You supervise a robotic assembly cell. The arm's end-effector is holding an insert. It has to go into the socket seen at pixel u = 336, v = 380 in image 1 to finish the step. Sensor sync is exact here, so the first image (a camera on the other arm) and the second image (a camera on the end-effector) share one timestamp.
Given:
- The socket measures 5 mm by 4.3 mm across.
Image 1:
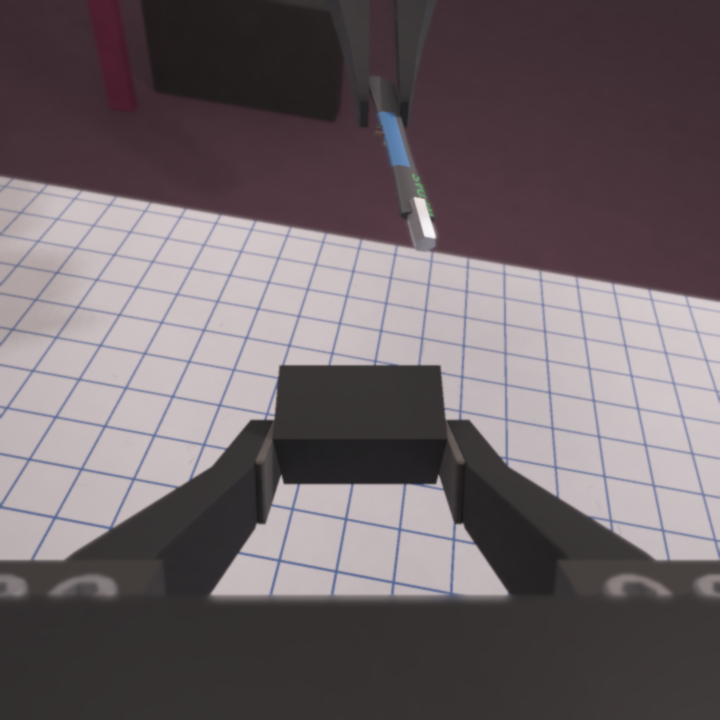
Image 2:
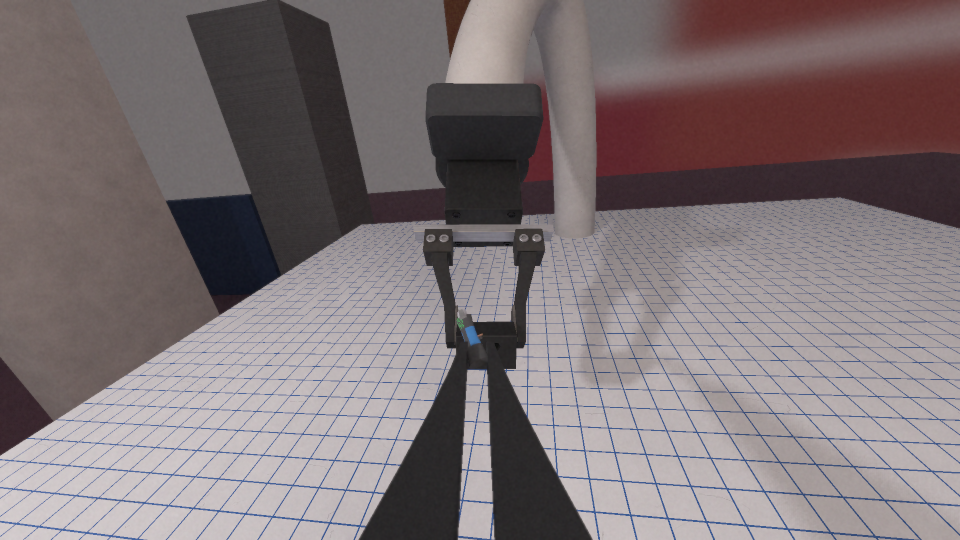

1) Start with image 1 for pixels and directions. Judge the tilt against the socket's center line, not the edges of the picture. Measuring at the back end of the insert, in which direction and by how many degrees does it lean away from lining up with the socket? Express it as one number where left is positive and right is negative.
+8.9°

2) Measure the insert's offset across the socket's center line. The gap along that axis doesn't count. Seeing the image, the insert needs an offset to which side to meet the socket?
The left

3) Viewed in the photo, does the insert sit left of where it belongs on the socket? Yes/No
No

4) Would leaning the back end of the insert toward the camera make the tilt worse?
Yes

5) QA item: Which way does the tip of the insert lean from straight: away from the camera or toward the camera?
The tip leans 5.4° away from the camera.

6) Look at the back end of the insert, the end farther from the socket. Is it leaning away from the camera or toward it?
Toward it

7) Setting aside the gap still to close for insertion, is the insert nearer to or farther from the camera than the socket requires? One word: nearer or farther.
nearer
